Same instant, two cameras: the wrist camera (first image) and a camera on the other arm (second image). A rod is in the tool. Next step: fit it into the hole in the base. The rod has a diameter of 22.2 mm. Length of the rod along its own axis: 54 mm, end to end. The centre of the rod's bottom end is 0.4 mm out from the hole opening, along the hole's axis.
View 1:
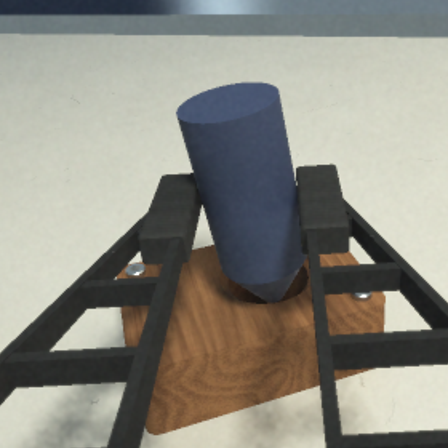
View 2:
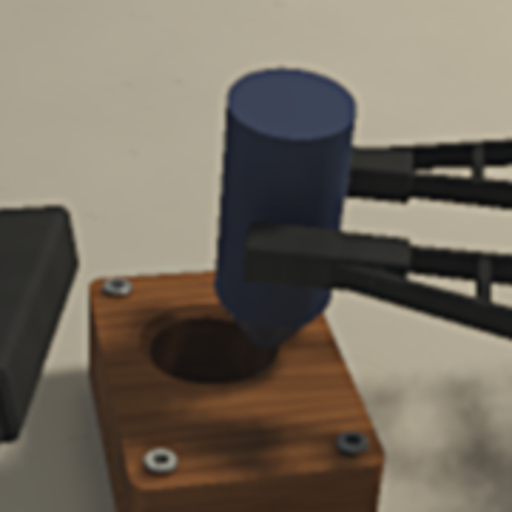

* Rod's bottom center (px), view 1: (273, 296)
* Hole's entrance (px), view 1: (267, 272)
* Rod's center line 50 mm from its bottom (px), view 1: (231, 118)
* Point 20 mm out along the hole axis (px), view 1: (261, 210)
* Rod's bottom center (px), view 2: (268, 341)
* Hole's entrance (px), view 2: (209, 342)
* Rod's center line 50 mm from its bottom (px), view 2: (290, 121)
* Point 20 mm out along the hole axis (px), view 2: (214, 253)
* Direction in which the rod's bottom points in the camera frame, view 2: [-0.13, 0.76, 0.64]
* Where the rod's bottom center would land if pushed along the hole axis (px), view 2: (268, 343)
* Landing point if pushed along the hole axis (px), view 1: (273, 297)

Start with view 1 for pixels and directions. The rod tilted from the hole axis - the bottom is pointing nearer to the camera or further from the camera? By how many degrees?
Further, 1°

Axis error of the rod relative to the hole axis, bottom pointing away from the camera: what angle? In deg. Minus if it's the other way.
1

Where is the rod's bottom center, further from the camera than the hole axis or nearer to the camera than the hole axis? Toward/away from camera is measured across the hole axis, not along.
Nearer

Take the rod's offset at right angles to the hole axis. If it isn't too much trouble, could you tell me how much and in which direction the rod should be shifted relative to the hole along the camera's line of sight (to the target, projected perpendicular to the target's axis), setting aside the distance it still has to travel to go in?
11 mm away from the camera

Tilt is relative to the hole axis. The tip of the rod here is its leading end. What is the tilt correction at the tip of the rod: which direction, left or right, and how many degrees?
Left, 6°

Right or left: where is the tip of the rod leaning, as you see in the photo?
right

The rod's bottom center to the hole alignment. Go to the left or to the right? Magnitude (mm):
Left, 1 mm
